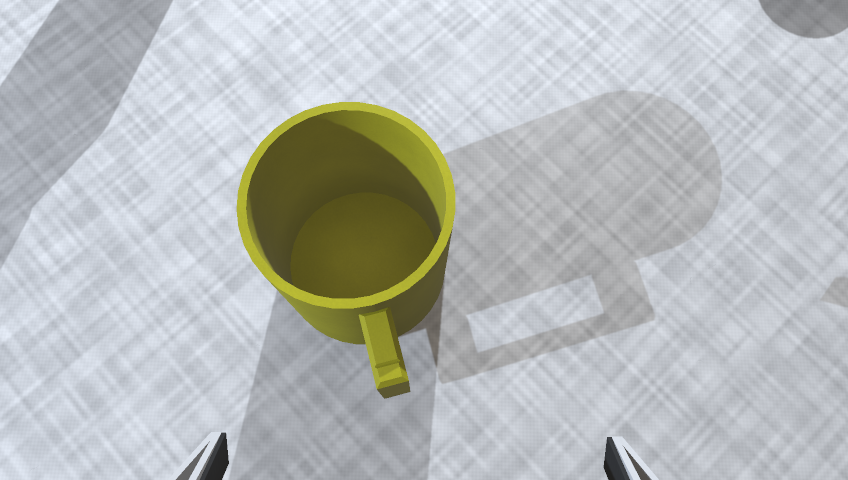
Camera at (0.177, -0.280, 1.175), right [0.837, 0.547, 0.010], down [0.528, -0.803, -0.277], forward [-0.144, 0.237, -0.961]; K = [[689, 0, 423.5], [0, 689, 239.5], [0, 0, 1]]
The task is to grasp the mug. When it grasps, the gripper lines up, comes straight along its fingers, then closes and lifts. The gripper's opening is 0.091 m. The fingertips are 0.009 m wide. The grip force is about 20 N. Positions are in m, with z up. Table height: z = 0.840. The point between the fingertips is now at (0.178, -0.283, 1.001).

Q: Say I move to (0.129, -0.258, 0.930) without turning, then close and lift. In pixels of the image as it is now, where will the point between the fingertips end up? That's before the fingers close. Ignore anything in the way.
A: (339, 307)

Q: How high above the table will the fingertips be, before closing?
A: 0.090 m

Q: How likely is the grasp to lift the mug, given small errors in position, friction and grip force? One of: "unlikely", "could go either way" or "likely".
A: unlikely

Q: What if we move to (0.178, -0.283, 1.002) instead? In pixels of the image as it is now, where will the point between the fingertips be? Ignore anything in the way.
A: (416, 449)
